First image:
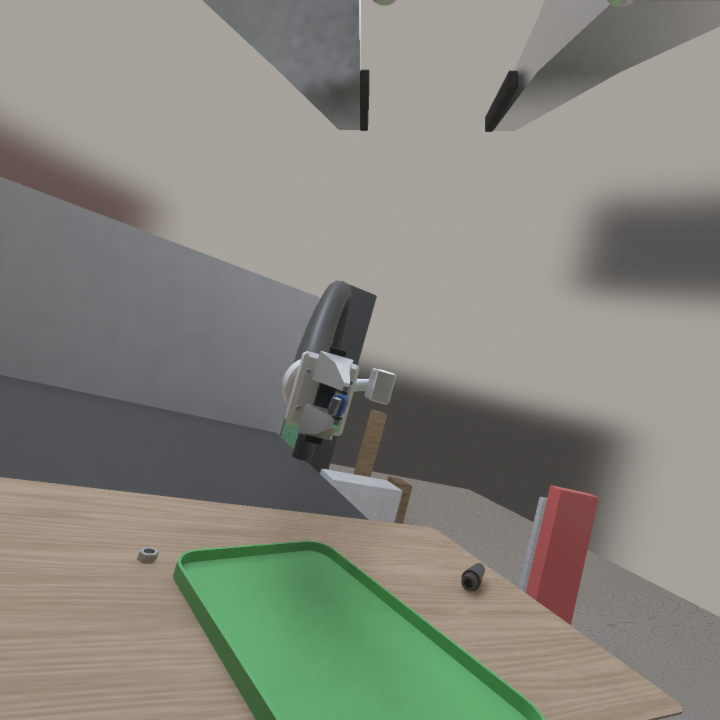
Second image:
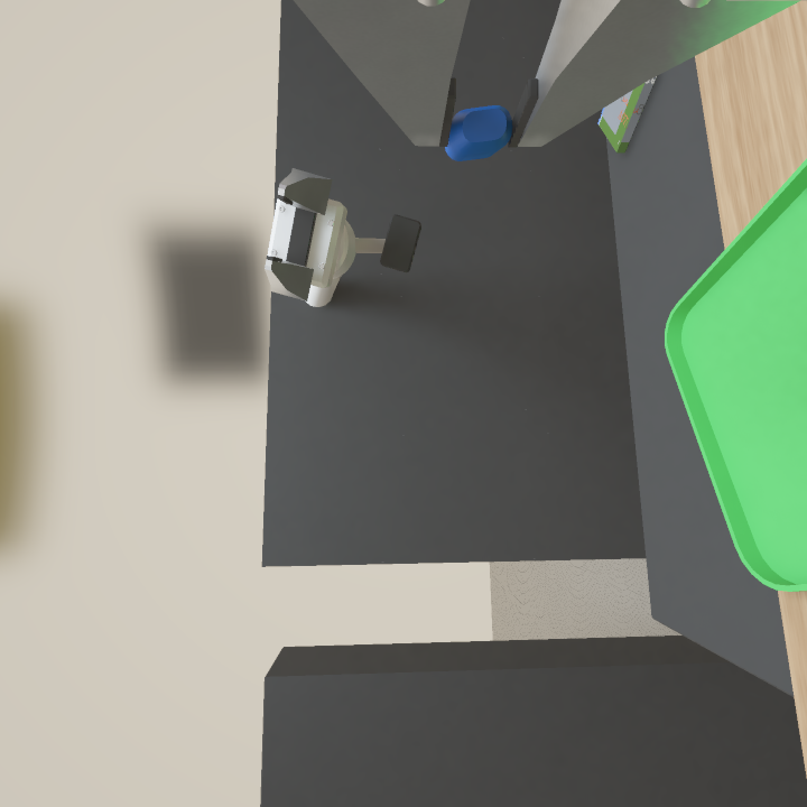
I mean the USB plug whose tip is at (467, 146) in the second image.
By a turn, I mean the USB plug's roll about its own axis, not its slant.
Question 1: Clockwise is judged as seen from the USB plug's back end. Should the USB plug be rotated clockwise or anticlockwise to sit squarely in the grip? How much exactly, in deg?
7° clockwise
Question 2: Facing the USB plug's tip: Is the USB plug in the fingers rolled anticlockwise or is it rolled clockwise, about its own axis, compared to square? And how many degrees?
7° clockwise
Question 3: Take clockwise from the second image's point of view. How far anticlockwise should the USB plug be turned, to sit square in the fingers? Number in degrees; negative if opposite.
-7
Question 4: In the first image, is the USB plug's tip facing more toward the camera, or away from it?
toward
